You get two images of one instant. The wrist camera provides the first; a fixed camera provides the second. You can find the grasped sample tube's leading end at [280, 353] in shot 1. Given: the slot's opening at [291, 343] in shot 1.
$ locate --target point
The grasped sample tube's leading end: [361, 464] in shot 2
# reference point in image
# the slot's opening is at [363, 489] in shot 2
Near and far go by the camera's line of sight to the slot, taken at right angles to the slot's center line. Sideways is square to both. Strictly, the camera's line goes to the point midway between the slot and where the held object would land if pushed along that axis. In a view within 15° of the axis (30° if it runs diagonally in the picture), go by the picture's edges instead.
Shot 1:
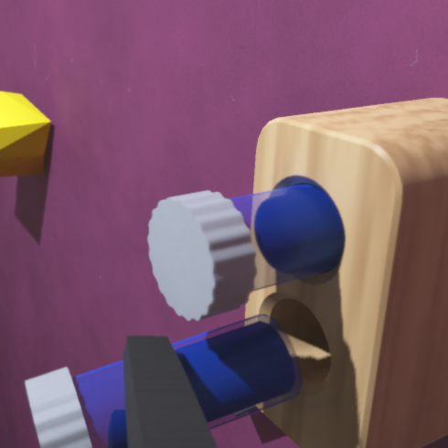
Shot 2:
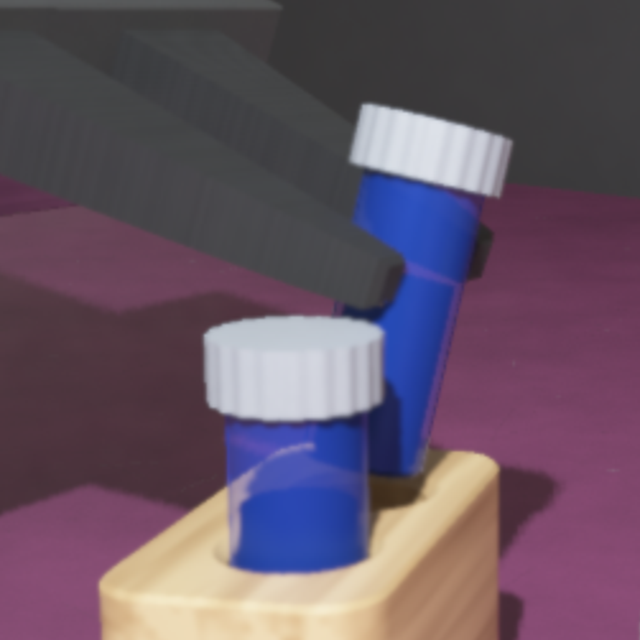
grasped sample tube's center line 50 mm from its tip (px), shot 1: [44, 437]
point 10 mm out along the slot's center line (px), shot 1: [253, 356]
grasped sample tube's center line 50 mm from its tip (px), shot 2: [437, 128]
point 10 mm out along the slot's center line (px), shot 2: [363, 423]
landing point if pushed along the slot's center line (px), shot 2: [361, 487]
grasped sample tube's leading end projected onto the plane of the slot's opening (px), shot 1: [293, 349]
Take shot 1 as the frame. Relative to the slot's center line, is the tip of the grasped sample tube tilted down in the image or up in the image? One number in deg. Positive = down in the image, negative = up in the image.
-0.8
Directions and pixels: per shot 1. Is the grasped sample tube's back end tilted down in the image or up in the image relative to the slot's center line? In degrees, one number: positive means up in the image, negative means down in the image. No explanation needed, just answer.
-0.8
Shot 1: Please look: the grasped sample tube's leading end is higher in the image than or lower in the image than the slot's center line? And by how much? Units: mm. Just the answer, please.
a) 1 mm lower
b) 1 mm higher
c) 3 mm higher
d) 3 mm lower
a
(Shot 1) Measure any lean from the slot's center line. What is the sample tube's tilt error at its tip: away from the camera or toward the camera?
The tip is off by 14.5° toward the camera.
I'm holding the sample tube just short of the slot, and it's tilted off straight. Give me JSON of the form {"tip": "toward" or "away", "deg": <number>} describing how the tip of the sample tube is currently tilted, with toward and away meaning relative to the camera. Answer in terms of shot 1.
{"tip": "toward", "deg": 14.5}
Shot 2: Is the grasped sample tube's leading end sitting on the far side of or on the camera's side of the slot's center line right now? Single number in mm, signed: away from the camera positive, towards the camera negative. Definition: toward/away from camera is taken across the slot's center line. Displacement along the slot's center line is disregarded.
1
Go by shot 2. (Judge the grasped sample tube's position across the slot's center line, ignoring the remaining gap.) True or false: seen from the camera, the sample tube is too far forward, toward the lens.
False
